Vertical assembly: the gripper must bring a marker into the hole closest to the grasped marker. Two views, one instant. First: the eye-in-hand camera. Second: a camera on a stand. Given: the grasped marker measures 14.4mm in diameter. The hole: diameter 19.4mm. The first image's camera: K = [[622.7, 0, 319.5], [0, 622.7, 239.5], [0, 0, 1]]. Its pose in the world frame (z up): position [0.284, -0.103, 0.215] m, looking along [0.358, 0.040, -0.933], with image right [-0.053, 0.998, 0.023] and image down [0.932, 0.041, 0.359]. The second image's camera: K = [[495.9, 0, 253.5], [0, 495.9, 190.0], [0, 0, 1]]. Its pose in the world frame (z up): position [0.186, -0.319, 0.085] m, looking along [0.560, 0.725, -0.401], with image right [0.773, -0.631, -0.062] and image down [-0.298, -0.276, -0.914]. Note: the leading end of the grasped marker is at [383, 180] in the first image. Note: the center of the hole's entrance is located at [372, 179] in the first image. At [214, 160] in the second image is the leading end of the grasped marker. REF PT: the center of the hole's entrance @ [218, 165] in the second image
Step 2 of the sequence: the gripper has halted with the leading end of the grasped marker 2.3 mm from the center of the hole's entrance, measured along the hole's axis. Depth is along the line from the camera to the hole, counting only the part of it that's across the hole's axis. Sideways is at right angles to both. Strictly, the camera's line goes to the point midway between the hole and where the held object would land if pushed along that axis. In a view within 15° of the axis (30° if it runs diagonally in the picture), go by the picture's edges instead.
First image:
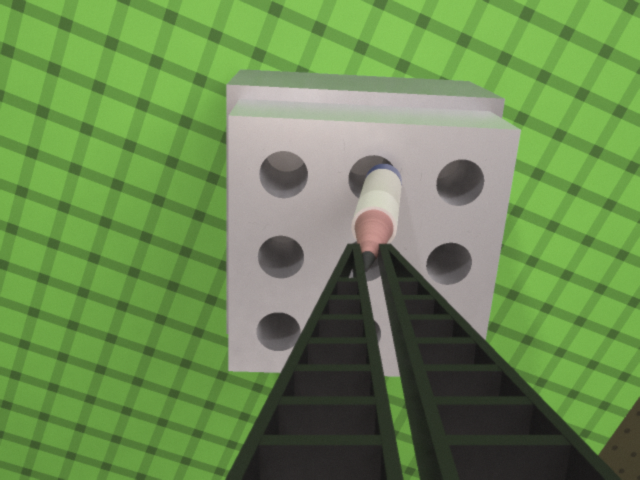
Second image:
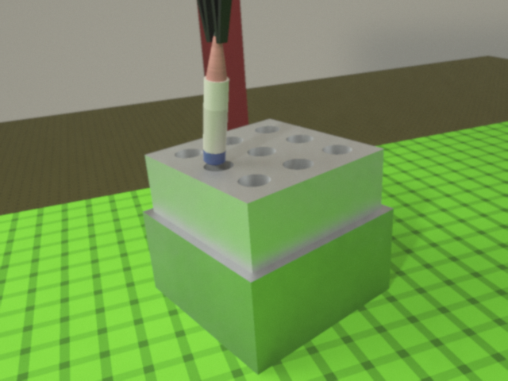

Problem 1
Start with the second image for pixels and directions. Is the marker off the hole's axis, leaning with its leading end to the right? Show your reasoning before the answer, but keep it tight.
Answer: Leading end at [214, 160]
50 mm back along its center line: [216, 85]
If it were straight, that would be at [206, 82]
The difference has a component of 9.5 px to the right
At about 1.7 px/mm, that's 9.5 / 1.7 = 5.6 mm
Its tail end leans asin(5.6 / 50) = 6° that way, so its leading end points to the left
Answer: No
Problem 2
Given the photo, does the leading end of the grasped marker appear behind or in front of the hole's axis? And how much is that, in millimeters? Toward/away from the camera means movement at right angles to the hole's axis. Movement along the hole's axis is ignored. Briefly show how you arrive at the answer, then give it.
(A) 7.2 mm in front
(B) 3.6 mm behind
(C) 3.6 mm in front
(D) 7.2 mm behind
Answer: The second image: leading end at [214, 160], hole at [218, 165]
The first image: leading end at [383, 180], hole at [372, 179]
Let g be the gap along the axis, d the offset away from the second image's camera, and s the offset to the right in the second image
s ≈ -2.4 mm
In the second image it looks 3.3 mm out along the axis: 0.94 g + 0.35 d = 3.3
In the first image it looks 2.3 mm out along the axis: 0.29 g + 0.81 d + 0.51 s = 2.3
Solving: g = 2.2 mm, d = 3.6 mm
Answer: B
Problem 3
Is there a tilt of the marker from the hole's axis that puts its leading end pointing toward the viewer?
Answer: No
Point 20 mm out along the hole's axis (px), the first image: [377, 193]
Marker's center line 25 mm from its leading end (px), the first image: [379, 200]
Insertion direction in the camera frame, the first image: [-0.02, -0.36, 0.93]
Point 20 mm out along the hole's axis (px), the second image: [215, 135]
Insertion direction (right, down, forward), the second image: [0.06, 0.91, 0.40]
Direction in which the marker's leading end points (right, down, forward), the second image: [-0.06, 0.86, 0.51]
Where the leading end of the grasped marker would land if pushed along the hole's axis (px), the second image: [214, 164]
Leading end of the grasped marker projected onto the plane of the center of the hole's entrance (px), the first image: [383, 179]
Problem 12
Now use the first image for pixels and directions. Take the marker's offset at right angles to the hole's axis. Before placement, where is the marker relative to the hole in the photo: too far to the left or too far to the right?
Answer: It's too far to the right.
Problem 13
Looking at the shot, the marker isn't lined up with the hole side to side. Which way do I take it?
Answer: Left
